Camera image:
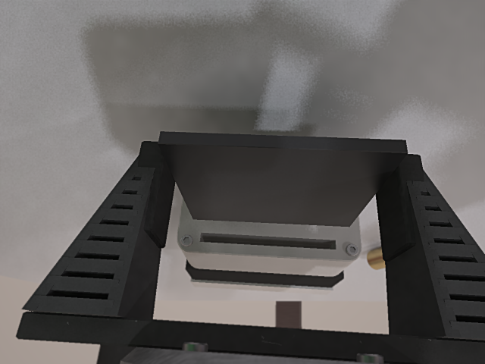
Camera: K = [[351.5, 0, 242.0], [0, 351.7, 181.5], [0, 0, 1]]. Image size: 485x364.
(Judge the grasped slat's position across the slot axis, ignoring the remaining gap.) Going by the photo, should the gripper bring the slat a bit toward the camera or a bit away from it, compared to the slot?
A bit toward the camera, 2 mm.
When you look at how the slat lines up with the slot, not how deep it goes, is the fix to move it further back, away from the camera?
No
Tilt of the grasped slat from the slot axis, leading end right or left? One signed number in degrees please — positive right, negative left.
+1
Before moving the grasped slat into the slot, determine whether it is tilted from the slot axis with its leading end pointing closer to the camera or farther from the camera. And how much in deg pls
Farther, 1 degree
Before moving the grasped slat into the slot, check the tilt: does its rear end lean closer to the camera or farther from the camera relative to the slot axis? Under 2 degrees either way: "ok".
ok
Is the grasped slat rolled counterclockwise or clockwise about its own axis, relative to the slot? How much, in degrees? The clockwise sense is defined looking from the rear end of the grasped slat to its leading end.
0 degrees
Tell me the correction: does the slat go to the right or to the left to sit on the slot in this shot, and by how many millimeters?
To the right, 1 millimeter
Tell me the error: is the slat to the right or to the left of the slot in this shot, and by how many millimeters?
To the left, 1 millimeter
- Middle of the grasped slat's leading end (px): [270, 218]
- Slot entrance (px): [267, 241]
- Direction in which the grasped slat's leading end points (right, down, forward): [0.03, 0.43, 0.90]
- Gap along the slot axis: 27 mm
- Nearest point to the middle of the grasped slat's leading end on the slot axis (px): [271, 222]
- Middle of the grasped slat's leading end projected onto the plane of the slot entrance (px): [266, 237]
